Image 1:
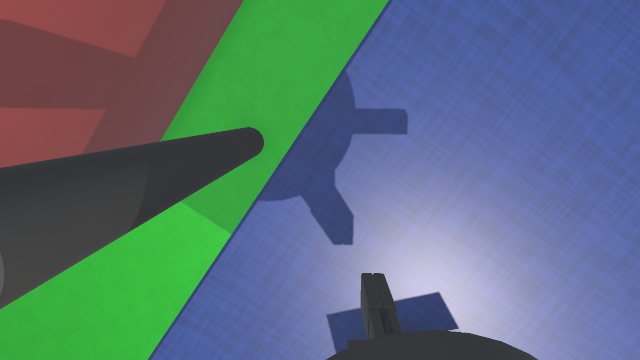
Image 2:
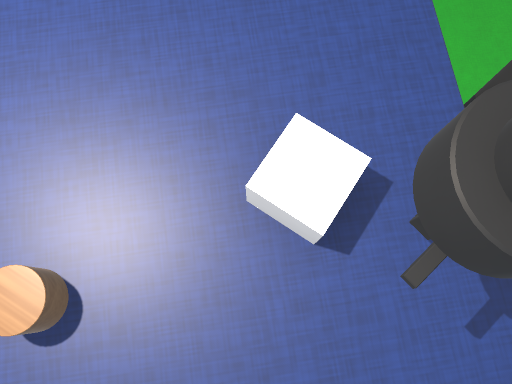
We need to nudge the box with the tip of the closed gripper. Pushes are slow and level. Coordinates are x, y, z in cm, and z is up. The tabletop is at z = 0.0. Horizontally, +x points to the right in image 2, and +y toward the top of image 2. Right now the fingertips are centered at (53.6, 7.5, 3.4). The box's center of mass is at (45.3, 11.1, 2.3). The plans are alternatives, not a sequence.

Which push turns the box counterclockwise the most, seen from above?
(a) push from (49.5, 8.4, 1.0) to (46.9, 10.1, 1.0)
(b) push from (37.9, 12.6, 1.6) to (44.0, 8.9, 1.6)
(b)
